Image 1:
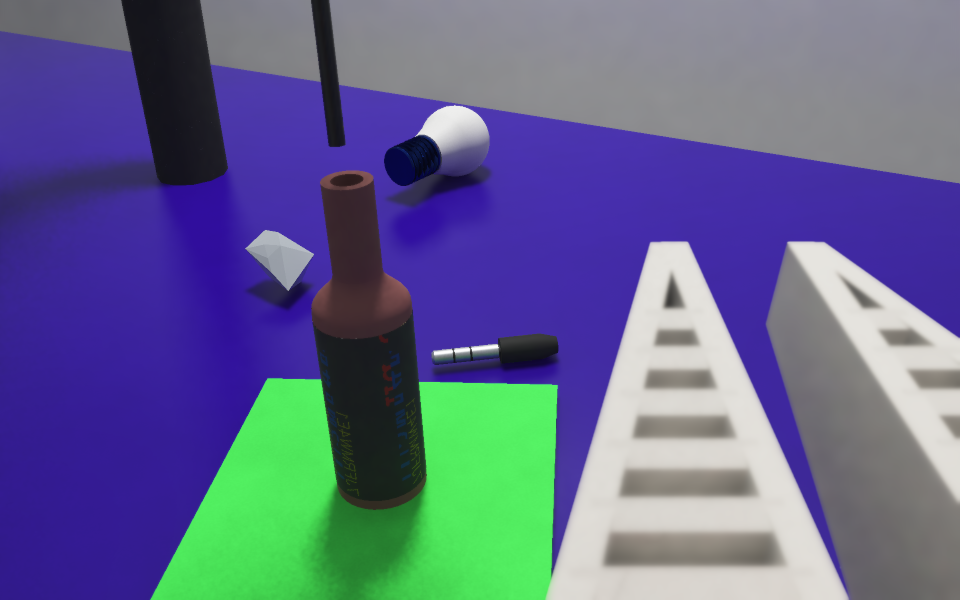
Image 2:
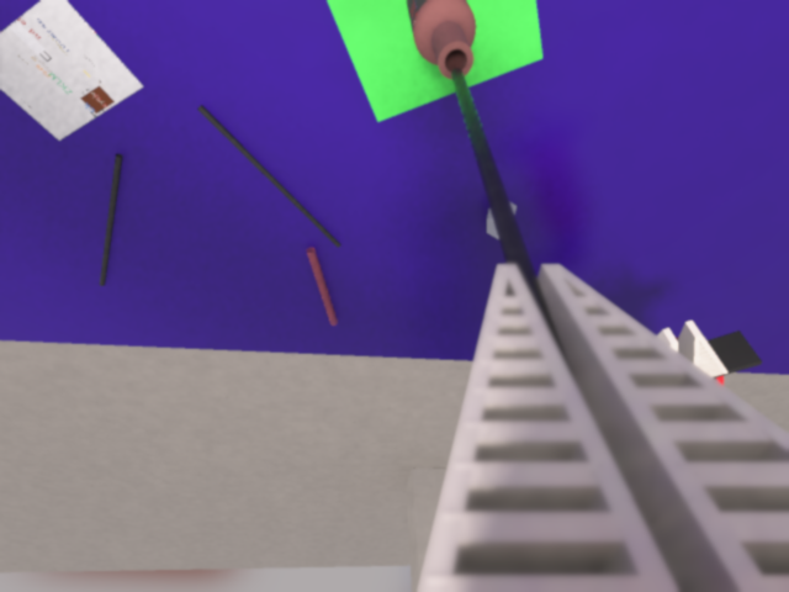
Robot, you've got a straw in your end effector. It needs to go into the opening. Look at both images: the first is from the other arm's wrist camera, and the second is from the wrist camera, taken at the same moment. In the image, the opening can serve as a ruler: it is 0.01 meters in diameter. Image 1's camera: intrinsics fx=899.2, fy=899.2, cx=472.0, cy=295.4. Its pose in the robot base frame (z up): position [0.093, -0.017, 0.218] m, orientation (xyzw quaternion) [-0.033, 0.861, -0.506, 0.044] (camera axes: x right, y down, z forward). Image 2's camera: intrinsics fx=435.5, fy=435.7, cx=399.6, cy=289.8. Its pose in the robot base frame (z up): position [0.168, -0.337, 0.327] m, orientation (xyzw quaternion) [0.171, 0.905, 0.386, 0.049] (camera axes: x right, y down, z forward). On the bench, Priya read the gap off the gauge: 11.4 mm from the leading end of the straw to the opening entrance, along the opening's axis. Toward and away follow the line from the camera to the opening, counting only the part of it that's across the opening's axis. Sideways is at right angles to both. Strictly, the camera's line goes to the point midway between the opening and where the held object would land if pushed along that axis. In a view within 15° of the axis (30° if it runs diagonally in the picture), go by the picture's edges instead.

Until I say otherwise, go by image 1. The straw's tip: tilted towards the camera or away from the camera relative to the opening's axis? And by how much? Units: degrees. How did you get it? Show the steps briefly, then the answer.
If it were straight, the straw would be seen about 71° from end-on
It's seen about 76° from end-on
Its tail end leans 76 - 71 = 5° away from the camera, so its tip points towards the camera
Answer: towards, 5°
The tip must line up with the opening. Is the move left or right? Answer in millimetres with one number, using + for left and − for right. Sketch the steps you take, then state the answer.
Tip at (337, 144), opening at (346, 180)
Gap along the axis ≈ 11.4 mm
Pushed straight in, it lands at (341, 181)
Its miss has a component of 5.4 px left
Scale that way ≈ 3.39 px/mm
Offset = 5.4 / 3.39 = 1.6 mm
Answer: -1.6
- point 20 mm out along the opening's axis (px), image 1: (339, 114)
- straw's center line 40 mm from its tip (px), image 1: (320, 1)
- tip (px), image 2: (457, 74)
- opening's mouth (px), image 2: (455, 61)
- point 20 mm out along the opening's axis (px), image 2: (462, 78)
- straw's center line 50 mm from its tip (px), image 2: (471, 117)
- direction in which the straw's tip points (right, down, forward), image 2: [0.00, -0.67, 0.74]
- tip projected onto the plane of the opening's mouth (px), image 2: (453, 64)
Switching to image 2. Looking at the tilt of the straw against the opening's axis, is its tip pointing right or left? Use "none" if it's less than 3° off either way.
none
